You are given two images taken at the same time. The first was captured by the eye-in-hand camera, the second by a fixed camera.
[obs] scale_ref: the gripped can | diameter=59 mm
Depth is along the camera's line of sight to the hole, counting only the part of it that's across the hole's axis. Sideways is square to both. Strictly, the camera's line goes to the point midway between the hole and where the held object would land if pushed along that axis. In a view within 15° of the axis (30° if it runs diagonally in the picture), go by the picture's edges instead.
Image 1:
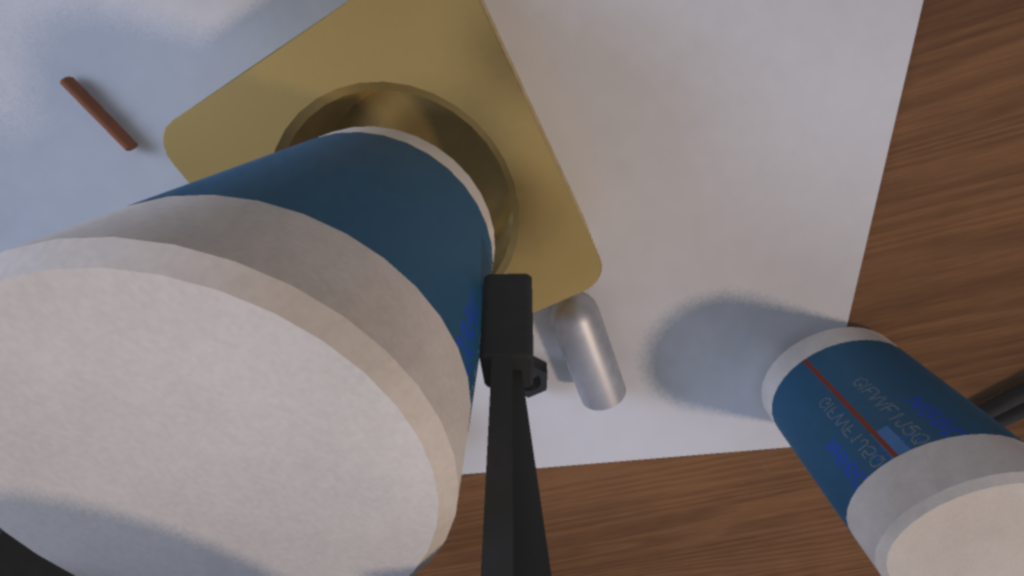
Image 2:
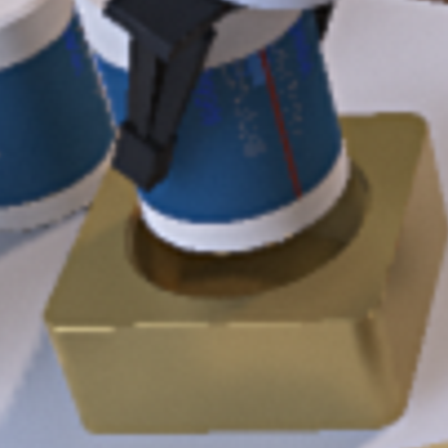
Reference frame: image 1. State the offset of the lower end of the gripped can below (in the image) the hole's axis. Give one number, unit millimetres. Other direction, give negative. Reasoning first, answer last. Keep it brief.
Leading end at (386, 240), hole at (395, 218)
Gap along the axis ≈ 10.7 mm
Pushed straight in, it lands at (396, 227)
Its miss has a component of 9.0 px toward the bottom of the picture
Scale that way ≈ 3.31 px/mm
Offset = 9.0 / 3.31 = 2.7 mm
Answer: 2.7
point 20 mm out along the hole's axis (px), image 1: (374, 243)
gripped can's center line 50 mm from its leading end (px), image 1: (304, 346)
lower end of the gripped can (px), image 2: (247, 189)
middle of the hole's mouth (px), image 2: (248, 215)
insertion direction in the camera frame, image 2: [0.07, 0.79, 0.61]
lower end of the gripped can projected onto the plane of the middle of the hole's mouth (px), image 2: (255, 218)

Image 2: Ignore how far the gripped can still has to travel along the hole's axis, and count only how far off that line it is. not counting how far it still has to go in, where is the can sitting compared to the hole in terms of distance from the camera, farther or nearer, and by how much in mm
nearer, 2.0 mm
